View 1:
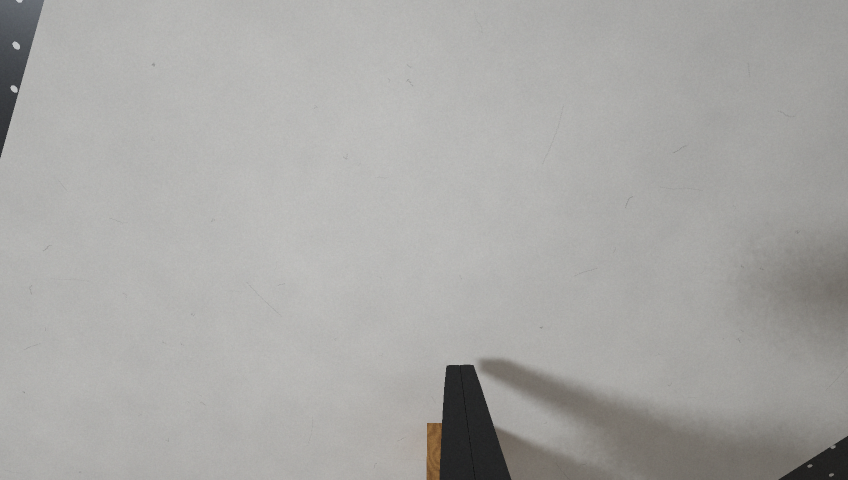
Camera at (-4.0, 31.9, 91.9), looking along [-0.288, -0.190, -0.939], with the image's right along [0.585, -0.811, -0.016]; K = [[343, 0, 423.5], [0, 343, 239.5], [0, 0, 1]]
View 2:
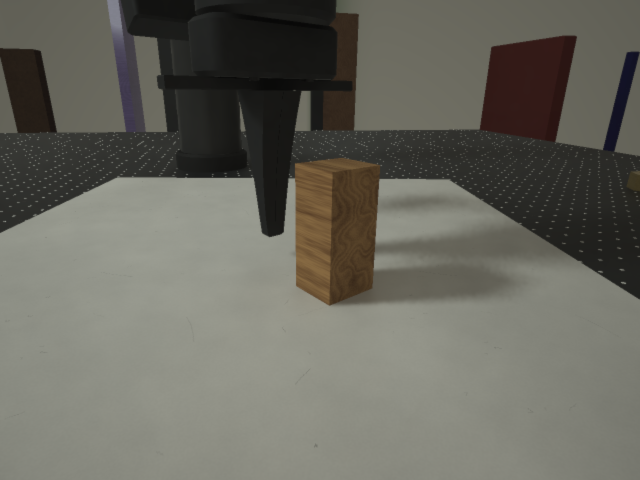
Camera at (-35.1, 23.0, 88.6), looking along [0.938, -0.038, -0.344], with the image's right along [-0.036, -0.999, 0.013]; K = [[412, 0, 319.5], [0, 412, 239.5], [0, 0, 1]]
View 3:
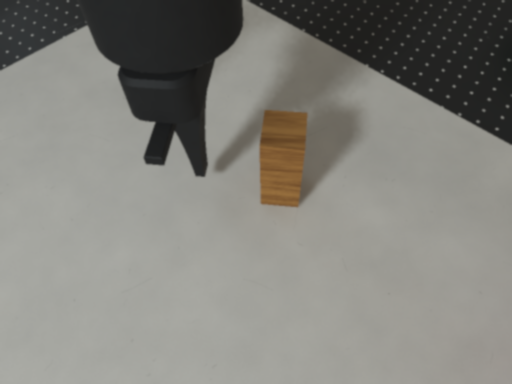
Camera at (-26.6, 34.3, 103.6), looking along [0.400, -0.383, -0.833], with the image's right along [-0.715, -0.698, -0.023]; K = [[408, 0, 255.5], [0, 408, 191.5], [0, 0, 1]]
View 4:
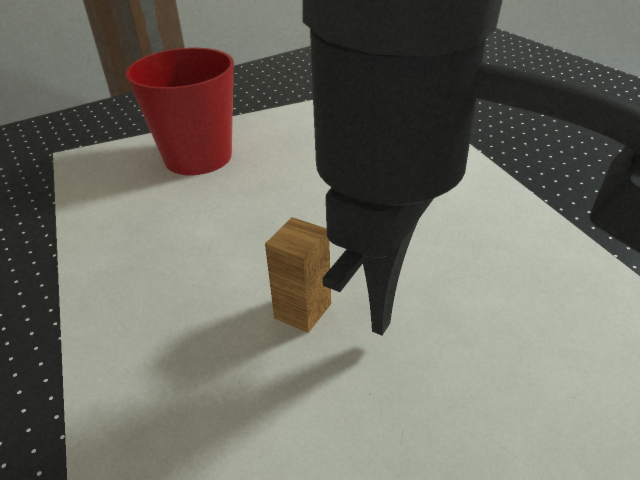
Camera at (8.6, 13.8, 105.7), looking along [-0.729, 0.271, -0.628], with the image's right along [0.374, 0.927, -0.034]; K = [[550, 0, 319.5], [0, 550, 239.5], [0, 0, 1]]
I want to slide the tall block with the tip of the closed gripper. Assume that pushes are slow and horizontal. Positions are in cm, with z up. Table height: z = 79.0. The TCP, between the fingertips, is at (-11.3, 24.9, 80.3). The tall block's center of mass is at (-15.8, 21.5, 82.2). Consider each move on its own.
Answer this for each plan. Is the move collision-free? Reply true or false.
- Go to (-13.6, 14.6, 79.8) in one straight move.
true
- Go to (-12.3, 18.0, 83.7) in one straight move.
true
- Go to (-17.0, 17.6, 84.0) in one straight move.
false
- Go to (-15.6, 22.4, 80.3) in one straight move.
false
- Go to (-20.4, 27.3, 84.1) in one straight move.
true
